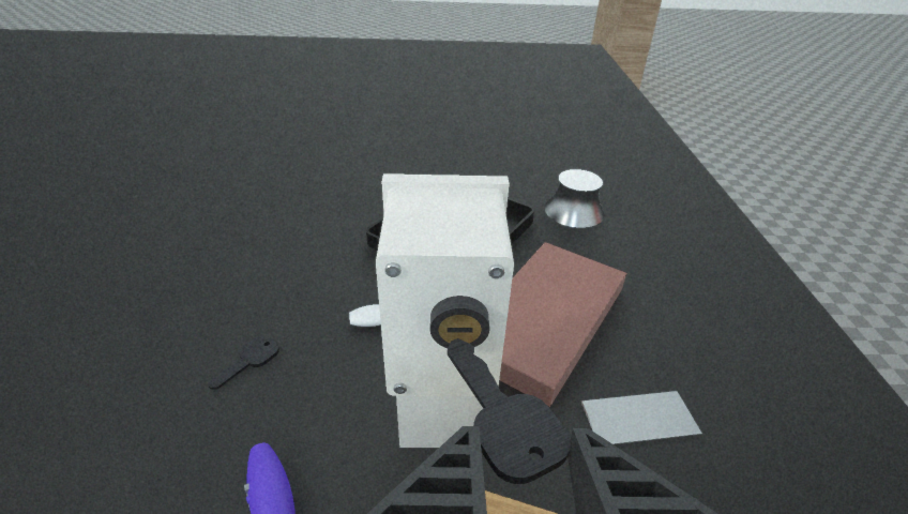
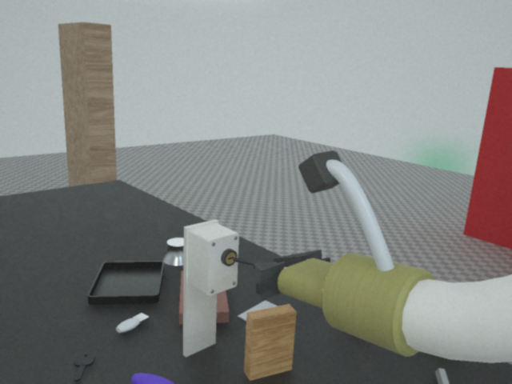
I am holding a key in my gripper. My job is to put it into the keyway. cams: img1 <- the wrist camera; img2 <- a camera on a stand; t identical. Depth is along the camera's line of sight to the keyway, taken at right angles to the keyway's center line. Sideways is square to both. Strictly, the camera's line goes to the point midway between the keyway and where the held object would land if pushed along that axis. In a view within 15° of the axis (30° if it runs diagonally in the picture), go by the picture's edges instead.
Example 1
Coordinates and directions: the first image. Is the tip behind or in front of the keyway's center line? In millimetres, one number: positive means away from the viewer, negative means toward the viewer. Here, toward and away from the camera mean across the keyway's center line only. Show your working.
The first image: tip at [454, 341], keyway at [459, 330]
The second image: tip at [233, 259], keyway at [230, 258]
Let g be the gap along the axis, d the offset away from the first image's camera, and s the offset to the right in the first image
s ≈ -1.9 mm
In the first image it looks 3.8 mm out along the axis: 0.72 g + 0.69 d + 0.01 s = 3.8
In the second image it looks -0.6 mm across the axis (down is positive): 0.79 d - 0.61 s = -0.6
Solving: g = 7.4 mm, d = -2.2 mm
=> -2.2

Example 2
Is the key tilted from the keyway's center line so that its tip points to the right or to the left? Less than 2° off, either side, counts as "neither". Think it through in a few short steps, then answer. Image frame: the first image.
Tip at [454, 341]
50 mm back along its center line: [545, 470]
If it were straight, that would be at [456, 492]
The difference has a component of 90.5 px to the right
At about 3.97 px/mm, that's 90.5 / 3.97 = 22.8 mm
Its back end leans asin(22.8 / 50) = 27° that way, so its tip points to the left
=> Left
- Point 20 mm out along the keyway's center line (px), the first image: [461, 377]
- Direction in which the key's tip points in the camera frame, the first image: [-0.46, -0.54, 0.70]
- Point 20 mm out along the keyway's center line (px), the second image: [241, 264]
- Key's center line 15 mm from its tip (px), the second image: [245, 261]
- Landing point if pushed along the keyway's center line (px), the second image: [229, 257]
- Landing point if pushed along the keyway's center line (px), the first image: [454, 325]
